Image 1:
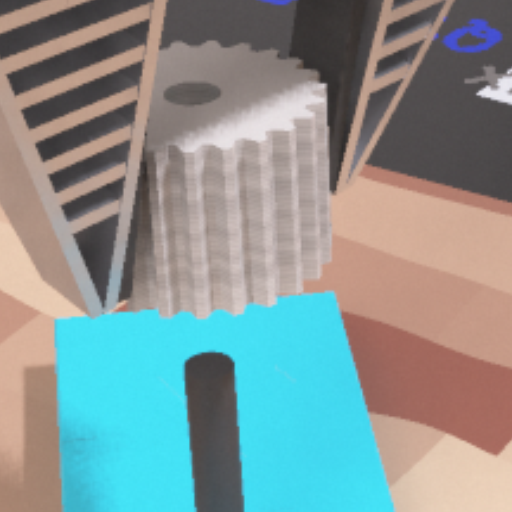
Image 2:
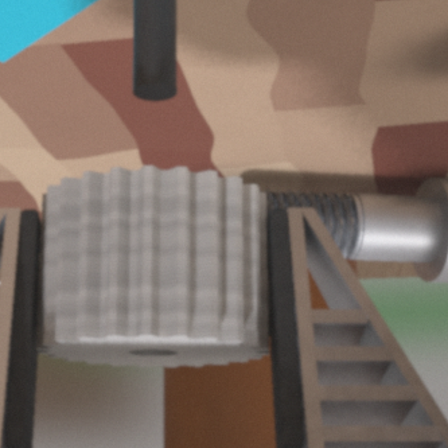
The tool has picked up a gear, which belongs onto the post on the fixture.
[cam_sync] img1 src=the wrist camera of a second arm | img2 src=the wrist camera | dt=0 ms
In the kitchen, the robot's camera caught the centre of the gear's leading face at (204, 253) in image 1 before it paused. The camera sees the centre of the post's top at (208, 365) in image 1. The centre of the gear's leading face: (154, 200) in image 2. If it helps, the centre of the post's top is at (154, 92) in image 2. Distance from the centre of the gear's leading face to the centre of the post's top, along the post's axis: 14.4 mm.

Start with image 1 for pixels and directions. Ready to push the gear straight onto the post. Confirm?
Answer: Yes. It's lined up and straight, so guide it straight on.
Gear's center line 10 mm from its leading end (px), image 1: (197, 168)
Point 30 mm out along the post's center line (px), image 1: (189, 118)
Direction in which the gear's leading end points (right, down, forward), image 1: [-0.02, 0.86, 0.51]
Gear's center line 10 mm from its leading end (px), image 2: (153, 281)
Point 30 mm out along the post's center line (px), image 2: (154, 329)
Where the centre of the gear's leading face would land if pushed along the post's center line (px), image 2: (154, 90)
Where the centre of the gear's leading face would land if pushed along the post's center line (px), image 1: (212, 367)

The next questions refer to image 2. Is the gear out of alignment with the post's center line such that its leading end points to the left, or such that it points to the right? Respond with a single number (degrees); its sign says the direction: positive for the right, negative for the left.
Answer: 1

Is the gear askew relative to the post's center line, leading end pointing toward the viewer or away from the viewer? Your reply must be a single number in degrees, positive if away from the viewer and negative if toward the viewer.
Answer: -1

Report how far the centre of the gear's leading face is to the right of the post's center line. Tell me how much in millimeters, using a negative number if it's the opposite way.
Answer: 0
